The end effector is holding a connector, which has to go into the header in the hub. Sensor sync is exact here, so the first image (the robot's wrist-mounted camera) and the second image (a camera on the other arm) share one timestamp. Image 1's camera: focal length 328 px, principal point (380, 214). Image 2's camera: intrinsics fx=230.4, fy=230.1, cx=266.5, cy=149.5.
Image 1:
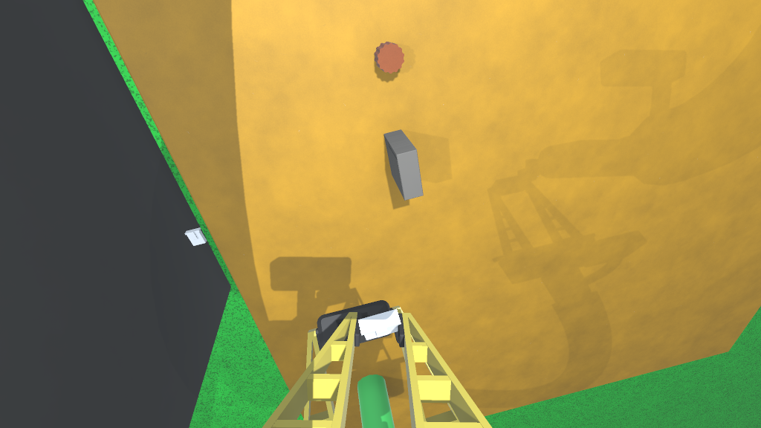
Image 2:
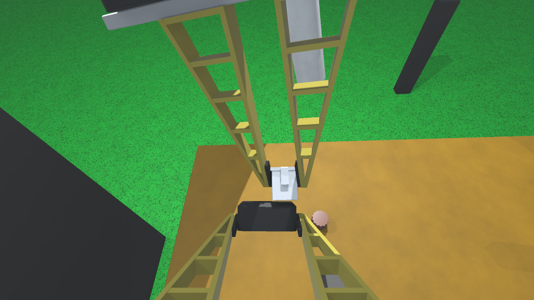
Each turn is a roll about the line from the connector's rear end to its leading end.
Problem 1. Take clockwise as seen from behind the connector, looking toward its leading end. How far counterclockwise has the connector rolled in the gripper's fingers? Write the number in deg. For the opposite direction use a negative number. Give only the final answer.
15.9
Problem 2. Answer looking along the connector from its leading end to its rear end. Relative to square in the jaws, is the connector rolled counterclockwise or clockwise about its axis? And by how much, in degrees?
15.9° clockwise
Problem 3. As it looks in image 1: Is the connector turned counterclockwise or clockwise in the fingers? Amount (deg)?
15.9° counterclockwise
